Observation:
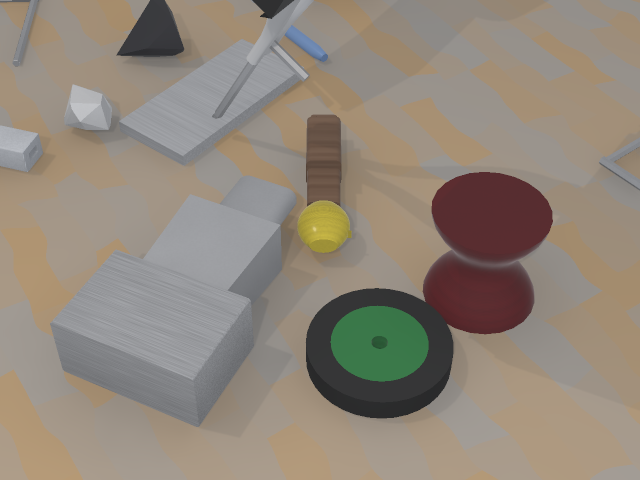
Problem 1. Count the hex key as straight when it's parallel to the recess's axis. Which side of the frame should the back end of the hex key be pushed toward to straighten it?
Left
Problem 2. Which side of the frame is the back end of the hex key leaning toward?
Right
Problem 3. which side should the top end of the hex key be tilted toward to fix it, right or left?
left
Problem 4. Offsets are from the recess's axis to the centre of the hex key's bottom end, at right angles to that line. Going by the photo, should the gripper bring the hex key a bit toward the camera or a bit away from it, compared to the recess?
A bit away from the camera, 8 mm.
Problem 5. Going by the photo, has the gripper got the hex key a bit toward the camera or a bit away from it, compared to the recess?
A bit toward the camera, 8 mm.
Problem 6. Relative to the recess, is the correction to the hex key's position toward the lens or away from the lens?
Away from the lens
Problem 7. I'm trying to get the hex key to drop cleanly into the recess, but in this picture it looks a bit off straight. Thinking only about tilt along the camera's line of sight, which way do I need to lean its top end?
Away from the camera
